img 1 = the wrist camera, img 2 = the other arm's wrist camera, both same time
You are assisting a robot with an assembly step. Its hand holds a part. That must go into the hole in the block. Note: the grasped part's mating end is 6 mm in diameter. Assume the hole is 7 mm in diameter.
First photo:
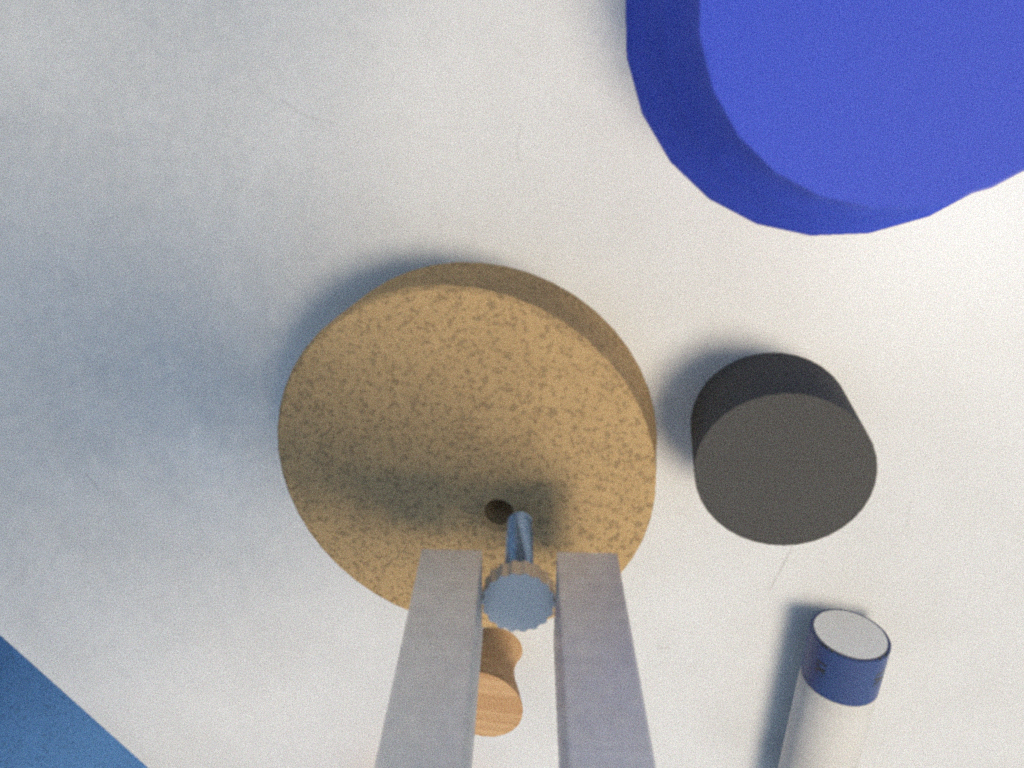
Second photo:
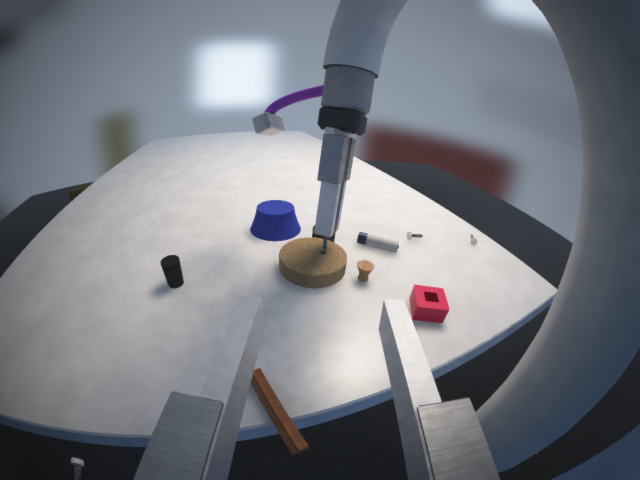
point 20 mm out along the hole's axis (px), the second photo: [323, 239]
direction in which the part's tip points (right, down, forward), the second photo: [-0.14, 0.92, 0.36]
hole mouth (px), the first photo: [497, 514]
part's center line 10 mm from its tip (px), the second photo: [325, 242]
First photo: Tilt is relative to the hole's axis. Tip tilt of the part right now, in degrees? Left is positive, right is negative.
+9°
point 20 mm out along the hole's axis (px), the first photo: [478, 568]
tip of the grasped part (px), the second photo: [324, 249]
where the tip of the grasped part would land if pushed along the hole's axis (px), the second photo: [324, 250]
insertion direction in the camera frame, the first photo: [0.19, -0.39, 0.90]
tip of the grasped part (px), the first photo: [519, 521]
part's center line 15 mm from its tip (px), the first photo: [519, 563]
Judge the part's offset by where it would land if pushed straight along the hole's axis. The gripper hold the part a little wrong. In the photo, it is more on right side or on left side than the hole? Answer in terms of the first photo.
Right side
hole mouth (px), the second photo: [322, 252]
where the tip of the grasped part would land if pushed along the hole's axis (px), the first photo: [521, 517]
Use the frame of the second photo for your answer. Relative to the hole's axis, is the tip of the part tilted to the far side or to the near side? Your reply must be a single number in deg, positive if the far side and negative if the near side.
-9
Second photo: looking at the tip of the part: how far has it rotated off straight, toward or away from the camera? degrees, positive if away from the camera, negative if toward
-9°
